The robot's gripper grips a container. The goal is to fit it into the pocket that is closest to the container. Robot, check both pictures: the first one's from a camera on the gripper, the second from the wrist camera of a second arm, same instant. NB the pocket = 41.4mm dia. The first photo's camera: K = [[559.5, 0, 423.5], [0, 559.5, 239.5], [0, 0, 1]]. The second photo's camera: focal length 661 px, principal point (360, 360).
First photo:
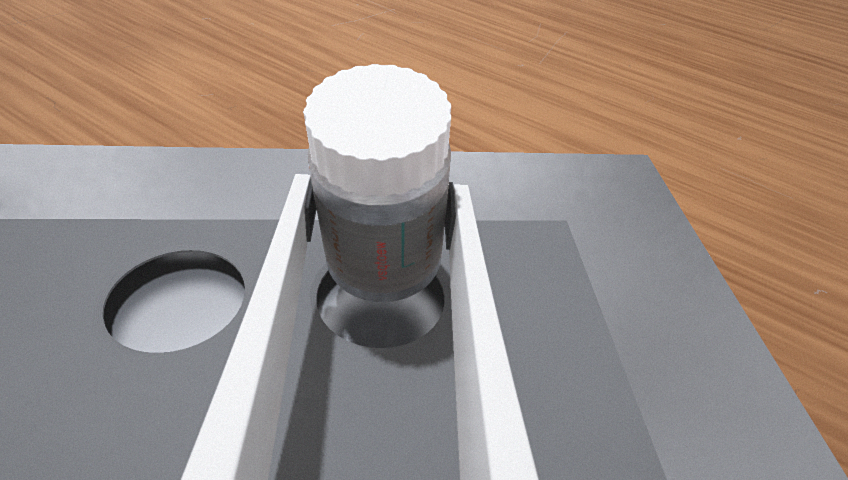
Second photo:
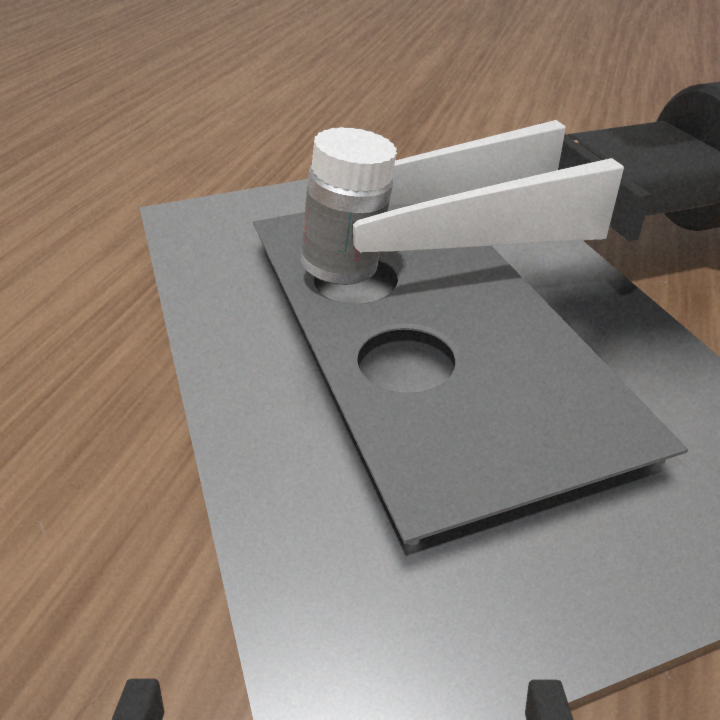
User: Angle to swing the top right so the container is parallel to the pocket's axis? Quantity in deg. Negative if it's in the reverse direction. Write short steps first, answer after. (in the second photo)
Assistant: Lower end at (338, 264)
50 mm back along its center line: (352, 167)
If it were straight, that would be at (334, 166)
The difference has a component of 17.8 px right
At about 2.33 px/mm, that's 17.8 / 2.33 = 7.6 mm
Its top leans asin(7.6 / 50) = 9° that way, so its lower end points left
So: -9

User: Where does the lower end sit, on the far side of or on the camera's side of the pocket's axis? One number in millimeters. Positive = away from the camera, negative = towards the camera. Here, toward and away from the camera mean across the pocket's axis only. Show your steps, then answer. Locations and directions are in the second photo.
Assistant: The second photo: lower end at (338, 264), pocket at (355, 276)
The first photo: lower end at (384, 256), pocket at (381, 293)
Let g be the gap along the axis, d the offset away from the second photo's camera, and s the offset to the right in the second photo
s ≈ -8.2 mm
In the second photo it looks 5.8 mm out along the axis: 0.83 g + 0.56 d + 0.01 s = 5.8
In the first photo it looks 0.6 mm across the axis (right is positive): 0.96 d - 0.27 s = 0.6
Solving: g = 8.2 mm, d = -1.7 mm
So: -1.7

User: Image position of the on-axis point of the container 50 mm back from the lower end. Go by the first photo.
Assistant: (379, 140)

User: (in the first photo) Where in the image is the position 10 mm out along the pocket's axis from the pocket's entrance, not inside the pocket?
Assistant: (381, 271)

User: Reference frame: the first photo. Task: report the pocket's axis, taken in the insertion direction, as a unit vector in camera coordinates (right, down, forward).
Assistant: [-0.07, 0.72, 0.69]

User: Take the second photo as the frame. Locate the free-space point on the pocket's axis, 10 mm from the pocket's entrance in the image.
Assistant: (355, 259)

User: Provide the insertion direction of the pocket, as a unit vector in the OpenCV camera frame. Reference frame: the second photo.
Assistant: [0.01, 0.75, 0.66]

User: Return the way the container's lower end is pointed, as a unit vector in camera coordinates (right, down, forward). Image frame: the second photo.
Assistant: [-0.14, 0.74, 0.65]

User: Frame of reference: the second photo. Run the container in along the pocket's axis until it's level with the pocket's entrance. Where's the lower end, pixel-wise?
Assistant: (339, 279)

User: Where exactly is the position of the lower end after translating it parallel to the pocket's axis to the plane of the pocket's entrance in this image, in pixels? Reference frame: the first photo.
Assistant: (383, 273)
